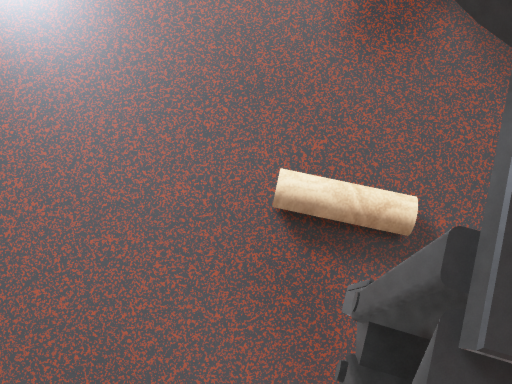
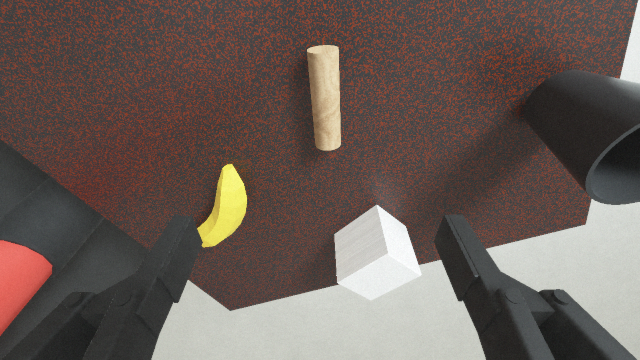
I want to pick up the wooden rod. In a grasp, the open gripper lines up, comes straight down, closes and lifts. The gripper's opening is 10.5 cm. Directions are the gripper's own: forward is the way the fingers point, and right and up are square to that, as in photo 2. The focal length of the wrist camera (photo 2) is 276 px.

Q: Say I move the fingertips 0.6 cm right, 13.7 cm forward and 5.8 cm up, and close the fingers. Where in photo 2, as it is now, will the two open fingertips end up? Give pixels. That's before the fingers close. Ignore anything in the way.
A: [250, 23] and [401, 23]

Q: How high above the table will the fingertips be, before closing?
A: 0.8 cm

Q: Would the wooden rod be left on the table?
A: Yes.

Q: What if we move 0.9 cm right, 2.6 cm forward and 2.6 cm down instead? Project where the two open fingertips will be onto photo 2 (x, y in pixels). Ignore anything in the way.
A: [241, 225] and [425, 224]

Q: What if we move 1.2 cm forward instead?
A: [206, 210] and [429, 209]

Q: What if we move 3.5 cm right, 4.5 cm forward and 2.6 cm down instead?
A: [290, 202] and [459, 201]

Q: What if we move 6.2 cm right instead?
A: [339, 228] and [577, 227]
